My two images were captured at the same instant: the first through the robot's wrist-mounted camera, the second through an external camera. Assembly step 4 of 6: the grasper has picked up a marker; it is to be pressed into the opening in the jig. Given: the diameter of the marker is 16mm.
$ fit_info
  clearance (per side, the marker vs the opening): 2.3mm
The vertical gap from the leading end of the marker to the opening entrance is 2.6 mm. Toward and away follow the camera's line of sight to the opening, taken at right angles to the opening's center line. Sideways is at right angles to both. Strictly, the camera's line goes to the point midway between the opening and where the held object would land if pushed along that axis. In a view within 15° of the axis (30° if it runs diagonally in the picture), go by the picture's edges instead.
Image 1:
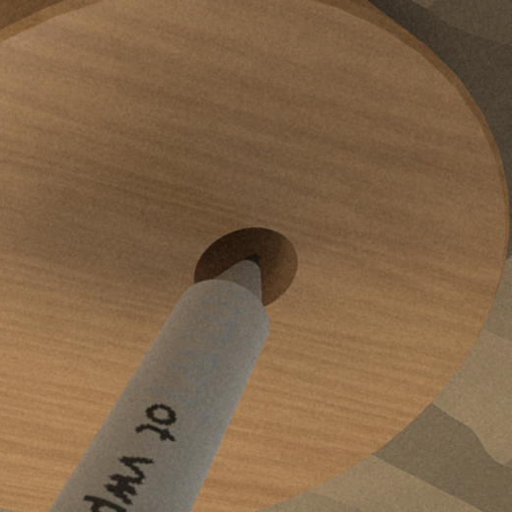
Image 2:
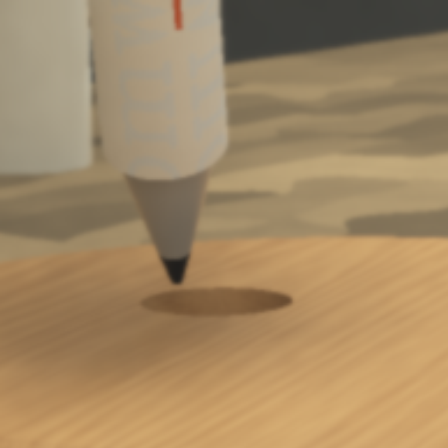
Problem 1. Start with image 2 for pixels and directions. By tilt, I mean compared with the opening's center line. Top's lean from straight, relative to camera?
28° toward the camera.
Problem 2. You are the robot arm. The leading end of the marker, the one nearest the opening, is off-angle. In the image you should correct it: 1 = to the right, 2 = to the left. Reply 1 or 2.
2
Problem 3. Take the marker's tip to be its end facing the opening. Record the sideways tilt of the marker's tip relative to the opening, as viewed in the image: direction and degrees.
Right, 3°
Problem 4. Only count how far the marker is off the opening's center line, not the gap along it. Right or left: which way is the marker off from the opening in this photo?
It's off to the left.
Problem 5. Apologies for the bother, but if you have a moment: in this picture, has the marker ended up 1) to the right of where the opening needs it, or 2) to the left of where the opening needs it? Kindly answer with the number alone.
2
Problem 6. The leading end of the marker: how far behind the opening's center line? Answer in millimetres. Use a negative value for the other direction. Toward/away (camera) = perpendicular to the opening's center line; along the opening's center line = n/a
+1
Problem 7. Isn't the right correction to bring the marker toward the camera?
Yes
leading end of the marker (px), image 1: (254, 256)
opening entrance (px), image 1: (245, 272)
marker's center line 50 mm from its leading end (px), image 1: (167, 422)
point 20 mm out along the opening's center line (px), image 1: (271, 334)
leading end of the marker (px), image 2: (177, 281)
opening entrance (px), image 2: (216, 301)
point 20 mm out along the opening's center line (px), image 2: (213, 150)
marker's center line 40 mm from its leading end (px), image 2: (154, 21)
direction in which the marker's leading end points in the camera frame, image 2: [0.06, 0.71, 0.70]
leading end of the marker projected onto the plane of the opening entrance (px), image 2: (177, 300)
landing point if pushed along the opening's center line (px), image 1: (251, 249)
